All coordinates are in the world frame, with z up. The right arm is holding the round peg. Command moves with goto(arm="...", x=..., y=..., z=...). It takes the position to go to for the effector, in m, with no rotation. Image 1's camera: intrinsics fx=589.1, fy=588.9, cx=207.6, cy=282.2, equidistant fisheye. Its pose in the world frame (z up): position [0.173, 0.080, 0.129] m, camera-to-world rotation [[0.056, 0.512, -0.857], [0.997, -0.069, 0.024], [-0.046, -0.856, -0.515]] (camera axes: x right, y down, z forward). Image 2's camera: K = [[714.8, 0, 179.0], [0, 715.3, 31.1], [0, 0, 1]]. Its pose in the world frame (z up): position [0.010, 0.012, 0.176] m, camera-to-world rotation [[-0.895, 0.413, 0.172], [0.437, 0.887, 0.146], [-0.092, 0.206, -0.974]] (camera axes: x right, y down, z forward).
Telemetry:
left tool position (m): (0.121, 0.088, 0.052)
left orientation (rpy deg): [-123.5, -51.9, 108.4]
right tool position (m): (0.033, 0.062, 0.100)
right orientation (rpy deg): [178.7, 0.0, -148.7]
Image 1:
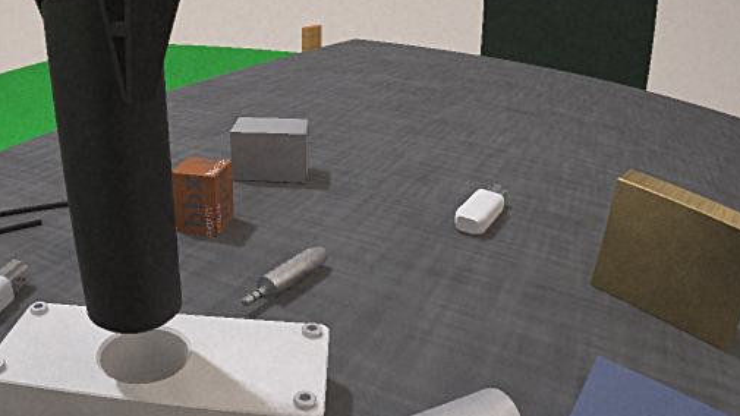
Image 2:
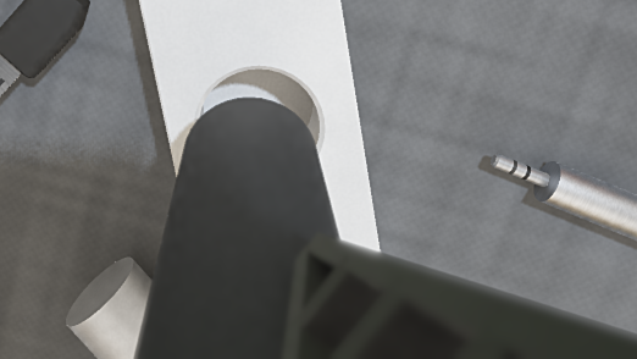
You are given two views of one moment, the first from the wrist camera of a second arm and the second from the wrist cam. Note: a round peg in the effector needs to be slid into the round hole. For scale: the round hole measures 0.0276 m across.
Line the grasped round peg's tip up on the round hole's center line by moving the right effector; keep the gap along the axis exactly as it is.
goto(arm="right", x=0.031, y=0.063, z=0.100)

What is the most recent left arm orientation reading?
[-123.5, -51.9, 108.4]
